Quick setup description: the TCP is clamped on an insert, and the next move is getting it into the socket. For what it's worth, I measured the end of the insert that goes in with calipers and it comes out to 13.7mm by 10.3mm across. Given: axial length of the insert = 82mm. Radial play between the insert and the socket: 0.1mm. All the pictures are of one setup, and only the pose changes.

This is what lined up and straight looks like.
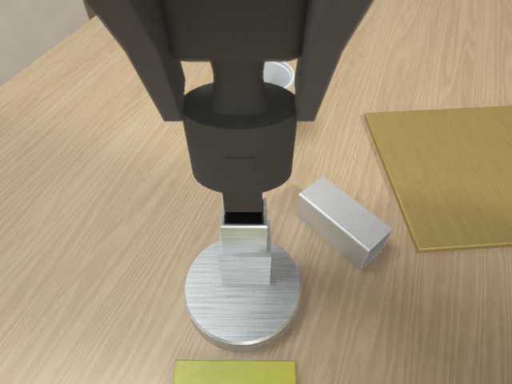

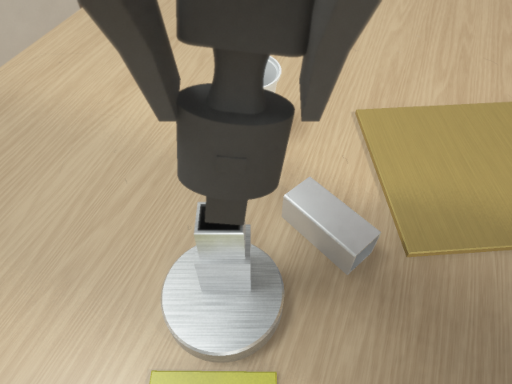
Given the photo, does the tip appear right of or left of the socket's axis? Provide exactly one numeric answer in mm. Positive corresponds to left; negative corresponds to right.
-2.0
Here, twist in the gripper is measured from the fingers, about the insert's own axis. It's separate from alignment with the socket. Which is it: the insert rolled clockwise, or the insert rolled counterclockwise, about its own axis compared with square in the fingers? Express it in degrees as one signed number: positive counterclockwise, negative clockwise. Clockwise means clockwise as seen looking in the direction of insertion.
1
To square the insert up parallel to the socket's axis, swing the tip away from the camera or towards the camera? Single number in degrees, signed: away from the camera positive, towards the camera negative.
8
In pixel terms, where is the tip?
(225, 213)

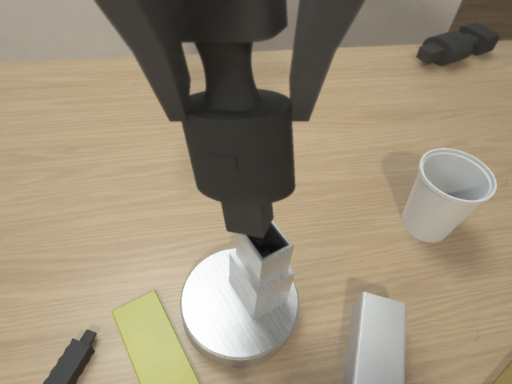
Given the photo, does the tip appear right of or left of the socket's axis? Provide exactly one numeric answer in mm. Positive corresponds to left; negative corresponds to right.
5.7
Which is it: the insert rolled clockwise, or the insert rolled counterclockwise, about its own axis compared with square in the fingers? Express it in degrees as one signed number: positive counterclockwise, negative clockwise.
-21
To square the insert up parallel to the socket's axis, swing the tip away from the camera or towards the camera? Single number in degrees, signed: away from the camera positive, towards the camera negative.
13
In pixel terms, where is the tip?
(250, 225)

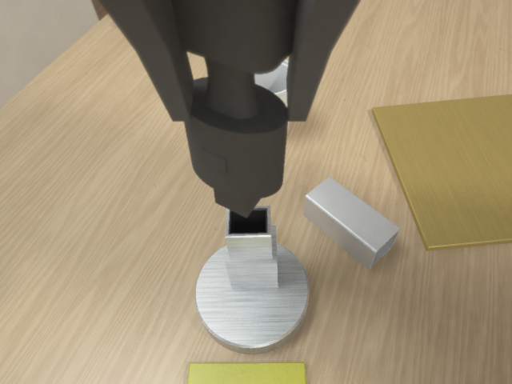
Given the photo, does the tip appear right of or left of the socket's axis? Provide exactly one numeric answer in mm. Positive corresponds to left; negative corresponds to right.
2.6
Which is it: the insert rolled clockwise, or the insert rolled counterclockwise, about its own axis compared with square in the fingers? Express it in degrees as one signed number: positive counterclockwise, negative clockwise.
-30
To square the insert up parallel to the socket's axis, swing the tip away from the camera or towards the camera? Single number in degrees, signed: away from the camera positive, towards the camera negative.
1
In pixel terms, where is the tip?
(238, 201)

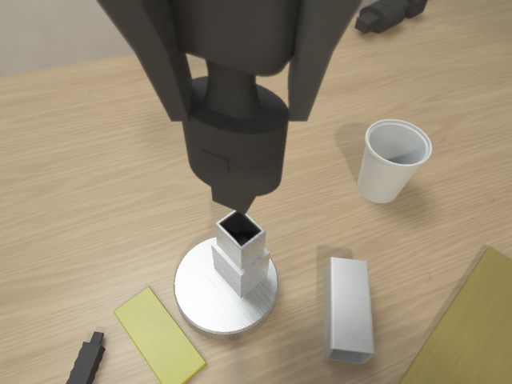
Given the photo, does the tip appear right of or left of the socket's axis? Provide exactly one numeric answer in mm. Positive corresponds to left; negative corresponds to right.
1.8
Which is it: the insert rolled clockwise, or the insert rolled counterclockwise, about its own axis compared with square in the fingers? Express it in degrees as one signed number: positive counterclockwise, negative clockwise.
-26
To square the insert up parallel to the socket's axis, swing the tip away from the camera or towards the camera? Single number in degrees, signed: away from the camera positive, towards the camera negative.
0
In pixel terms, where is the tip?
(235, 198)

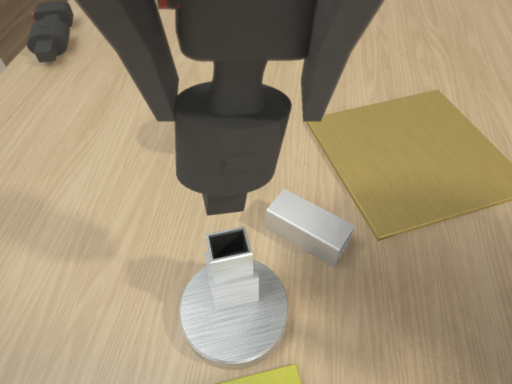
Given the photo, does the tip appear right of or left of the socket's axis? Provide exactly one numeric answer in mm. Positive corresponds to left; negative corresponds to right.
0.3
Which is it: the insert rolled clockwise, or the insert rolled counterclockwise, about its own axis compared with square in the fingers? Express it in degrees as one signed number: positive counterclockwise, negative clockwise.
15
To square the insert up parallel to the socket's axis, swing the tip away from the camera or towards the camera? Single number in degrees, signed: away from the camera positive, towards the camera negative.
1
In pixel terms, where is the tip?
(222, 203)
